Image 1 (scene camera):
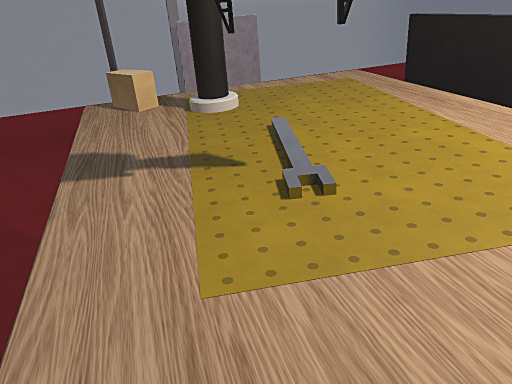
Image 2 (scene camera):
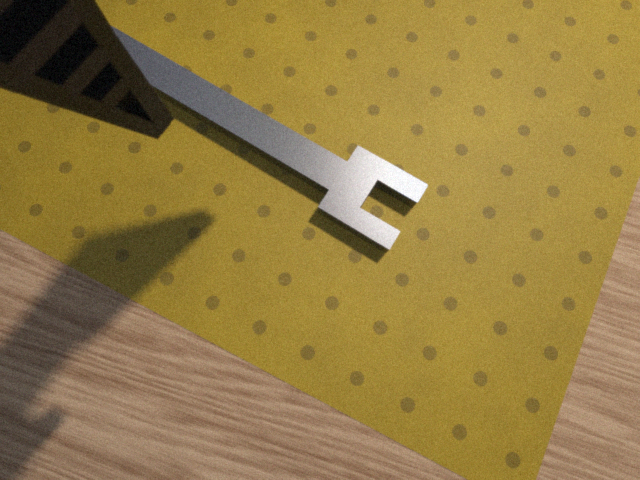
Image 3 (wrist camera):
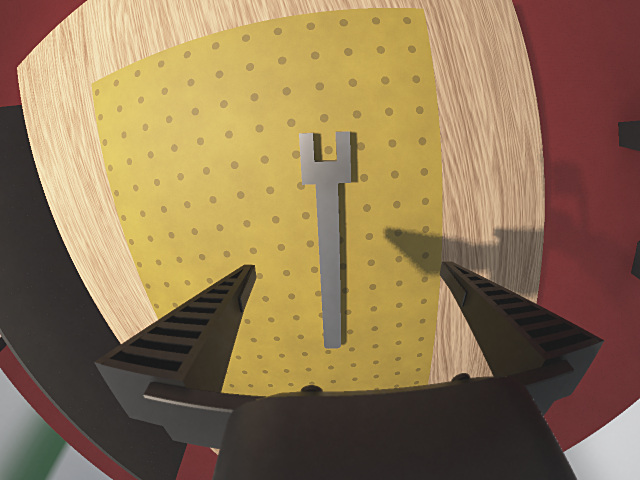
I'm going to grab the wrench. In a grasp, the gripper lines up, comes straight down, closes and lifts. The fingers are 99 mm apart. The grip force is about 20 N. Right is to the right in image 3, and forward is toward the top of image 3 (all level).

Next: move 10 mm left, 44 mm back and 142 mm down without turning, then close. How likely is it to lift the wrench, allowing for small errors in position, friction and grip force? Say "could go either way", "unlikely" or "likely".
likely

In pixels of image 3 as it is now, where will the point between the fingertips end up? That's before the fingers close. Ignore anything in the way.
[326, 243]

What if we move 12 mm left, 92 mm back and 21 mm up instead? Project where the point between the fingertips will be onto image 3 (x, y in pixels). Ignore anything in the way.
[326, 410]

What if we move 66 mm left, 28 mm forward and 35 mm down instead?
[238, 200]
